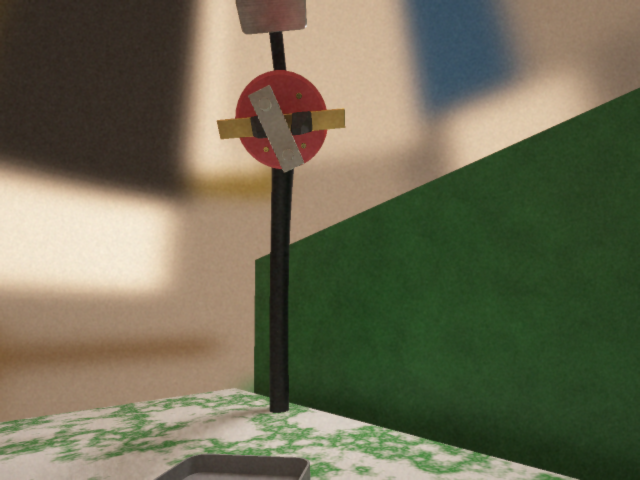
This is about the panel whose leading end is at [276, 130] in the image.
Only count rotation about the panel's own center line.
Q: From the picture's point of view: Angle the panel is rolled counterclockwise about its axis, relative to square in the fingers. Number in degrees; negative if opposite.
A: +19
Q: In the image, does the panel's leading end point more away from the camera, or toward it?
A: Toward
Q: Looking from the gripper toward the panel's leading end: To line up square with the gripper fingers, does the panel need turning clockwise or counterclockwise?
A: Counterclockwise
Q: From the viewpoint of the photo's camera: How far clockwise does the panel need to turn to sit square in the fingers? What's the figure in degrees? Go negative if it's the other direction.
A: +19
